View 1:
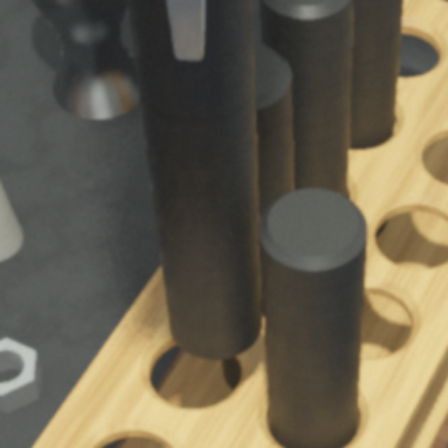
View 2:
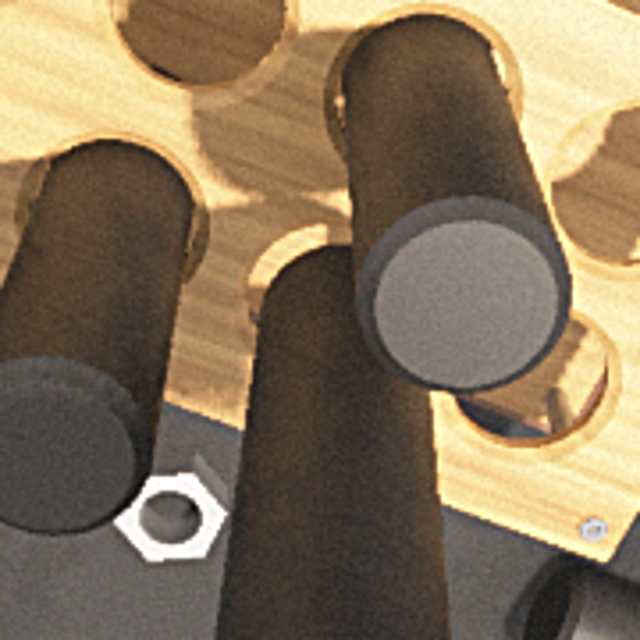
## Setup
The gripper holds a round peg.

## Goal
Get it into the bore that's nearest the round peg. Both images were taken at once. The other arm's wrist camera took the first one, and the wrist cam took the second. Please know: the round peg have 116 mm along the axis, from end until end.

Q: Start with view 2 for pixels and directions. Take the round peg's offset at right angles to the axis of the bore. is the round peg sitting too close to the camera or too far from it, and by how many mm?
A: too close to the camera, 7.2 mm
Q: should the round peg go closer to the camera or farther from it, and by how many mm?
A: farther from the camera, 7.2 mm
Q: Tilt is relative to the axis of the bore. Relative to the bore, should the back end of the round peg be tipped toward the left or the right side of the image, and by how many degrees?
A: Toward the right side, 2 degrees
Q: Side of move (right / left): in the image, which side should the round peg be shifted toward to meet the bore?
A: Left
